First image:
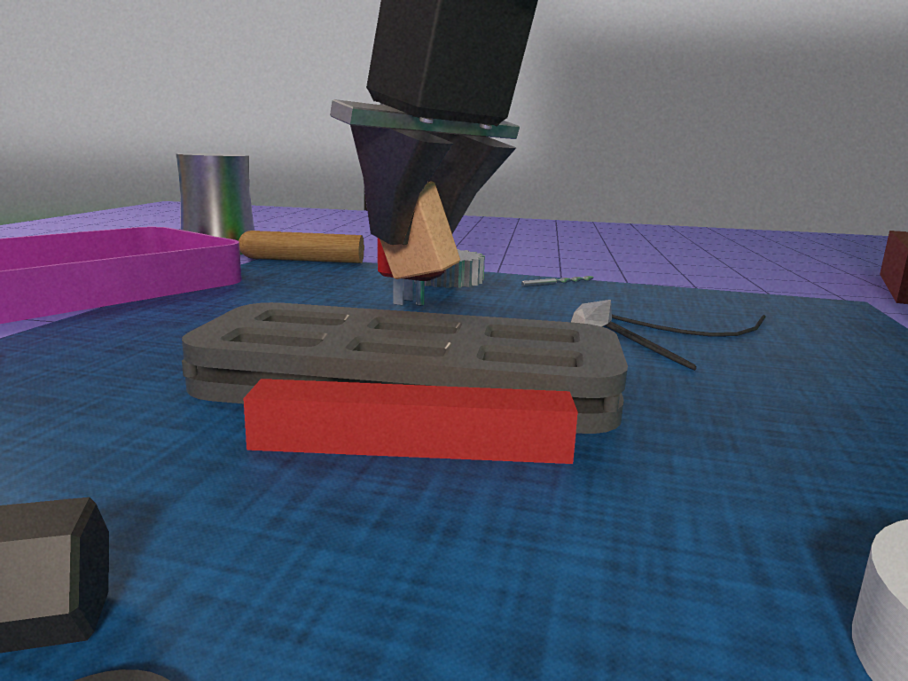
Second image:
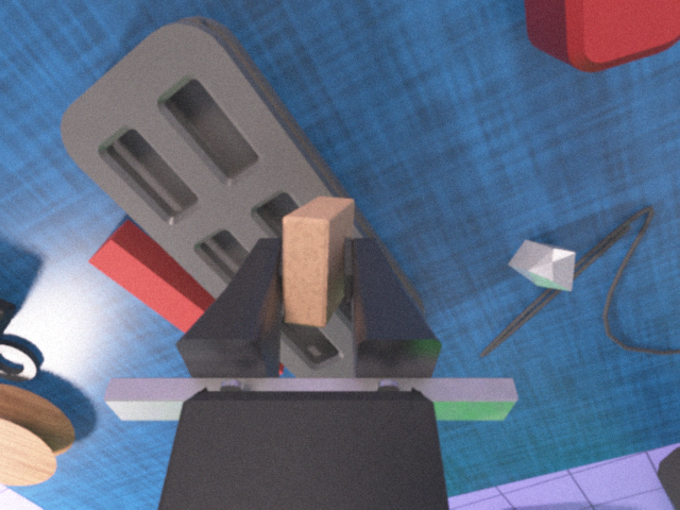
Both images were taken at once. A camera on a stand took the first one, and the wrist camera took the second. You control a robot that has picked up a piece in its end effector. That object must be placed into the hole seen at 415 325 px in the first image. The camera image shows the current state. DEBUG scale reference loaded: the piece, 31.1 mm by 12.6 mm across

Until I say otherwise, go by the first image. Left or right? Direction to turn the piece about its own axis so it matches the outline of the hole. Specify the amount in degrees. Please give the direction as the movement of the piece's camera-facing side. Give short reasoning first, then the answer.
Across its leading end, its midline runs from (418, 275) to (435, 267)
Matched to the hole, that would run from (424, 273) to (429, 268)
So it's rolled about 34° left
Final answer: 34° right

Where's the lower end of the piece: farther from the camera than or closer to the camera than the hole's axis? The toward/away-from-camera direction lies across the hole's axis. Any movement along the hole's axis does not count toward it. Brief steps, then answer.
The first image: leading end at (427, 271), hole at (415, 325)
The second image: leading end at (334, 242), hole at (296, 235)
Let g be the gap along the axis, d the offset away from the first image's camera, and s the offset to the right in the first image
s ≈ 4.6 mm
In the first image it looks 23.1 mm out along the axis: 0.96 g + 0.27 d = 23.1
In the second image it looks -0.2 mm out along the axis: 0.52 g - 0.71 d + 0.47 s = -0.2
Solving: g = 19.2 mm, d = 17.4 mm
Final answer: farther

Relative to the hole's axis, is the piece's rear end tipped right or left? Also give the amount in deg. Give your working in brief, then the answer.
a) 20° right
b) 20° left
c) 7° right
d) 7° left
Leading end at (427, 271)
10 mm back along its center line: (419, 248)
If it were straight, that would be at (427, 247)
The difference has a component of 8.2 px left
At about 2.36 px/mm, that's 8.2 / 2.36 = 3.5 mm
Its rear end leans asin(3.5 / 10) = 20° that way, so its leading end points right
Final answer: b

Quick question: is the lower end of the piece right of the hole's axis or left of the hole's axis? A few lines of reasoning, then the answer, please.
Leading end at (427, 271), hole at (415, 325)
Gap along the axis ≈ 19.2 mm
Pushed straight in, it lands at (426, 314)
Its miss has a component of 10.8 px right
Scale that way ≈ 2.36 px/mm
Offset = 10.8 / 2.36 = 4.6 mm
Final answer: right

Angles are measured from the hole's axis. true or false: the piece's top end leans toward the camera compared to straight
false

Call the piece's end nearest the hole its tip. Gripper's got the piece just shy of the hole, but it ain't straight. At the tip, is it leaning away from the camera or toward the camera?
Toward

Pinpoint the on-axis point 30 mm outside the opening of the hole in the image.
(416, 252)

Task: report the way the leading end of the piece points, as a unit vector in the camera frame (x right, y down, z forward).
[0.32, 0.92, 0.25]

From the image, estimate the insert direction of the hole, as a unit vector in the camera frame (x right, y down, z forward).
[-0.03, 0.96, 0.29]

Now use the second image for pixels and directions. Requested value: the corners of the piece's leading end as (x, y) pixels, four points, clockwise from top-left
(321, 198), (352, 201), (348, 284), (318, 280)

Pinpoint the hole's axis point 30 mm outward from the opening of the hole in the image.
(286, 281)

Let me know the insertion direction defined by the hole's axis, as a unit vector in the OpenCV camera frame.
[0.03, -0.56, 0.83]

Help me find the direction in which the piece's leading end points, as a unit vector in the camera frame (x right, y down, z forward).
[0.23, -0.29, 0.93]

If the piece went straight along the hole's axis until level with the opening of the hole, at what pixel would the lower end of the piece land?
(336, 215)

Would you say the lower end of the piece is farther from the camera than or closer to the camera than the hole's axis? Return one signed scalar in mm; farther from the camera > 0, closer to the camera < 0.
-11.0

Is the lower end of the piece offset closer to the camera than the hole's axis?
yes

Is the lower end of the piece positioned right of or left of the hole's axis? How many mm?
14.3 mm right
